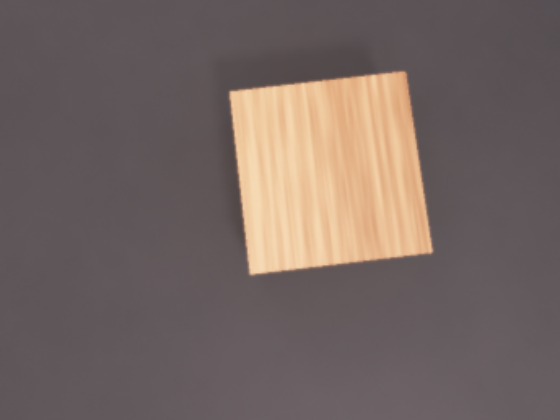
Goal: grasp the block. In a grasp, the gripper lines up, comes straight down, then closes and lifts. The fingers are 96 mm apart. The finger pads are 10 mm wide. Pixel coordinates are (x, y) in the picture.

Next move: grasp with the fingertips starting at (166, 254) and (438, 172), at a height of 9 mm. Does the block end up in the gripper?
Yes.
